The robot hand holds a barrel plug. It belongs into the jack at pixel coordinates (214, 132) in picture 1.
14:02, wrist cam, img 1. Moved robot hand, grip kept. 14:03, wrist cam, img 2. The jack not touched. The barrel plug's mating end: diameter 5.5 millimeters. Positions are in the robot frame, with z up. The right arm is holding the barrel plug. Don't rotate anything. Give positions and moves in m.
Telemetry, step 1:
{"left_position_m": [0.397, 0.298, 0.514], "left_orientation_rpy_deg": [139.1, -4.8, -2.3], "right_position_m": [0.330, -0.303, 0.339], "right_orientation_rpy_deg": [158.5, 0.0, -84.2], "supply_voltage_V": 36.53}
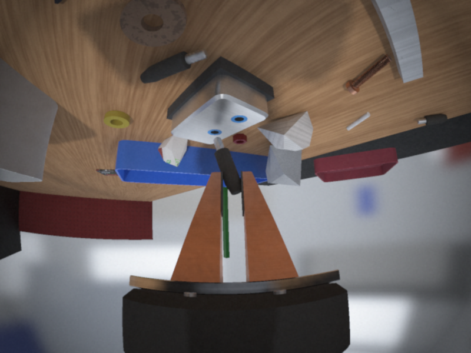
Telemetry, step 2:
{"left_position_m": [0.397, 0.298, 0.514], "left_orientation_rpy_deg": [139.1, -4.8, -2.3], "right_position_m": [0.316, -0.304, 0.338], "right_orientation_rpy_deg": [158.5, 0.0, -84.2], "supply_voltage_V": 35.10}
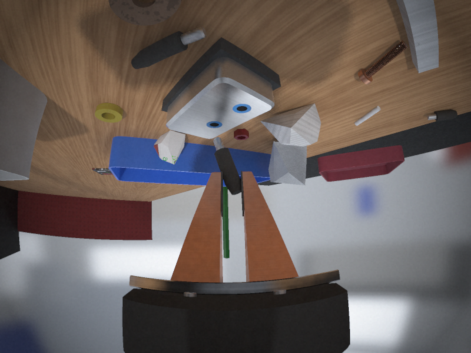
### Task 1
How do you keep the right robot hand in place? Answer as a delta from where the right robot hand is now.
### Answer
[0.000, 0.000, 0.000]
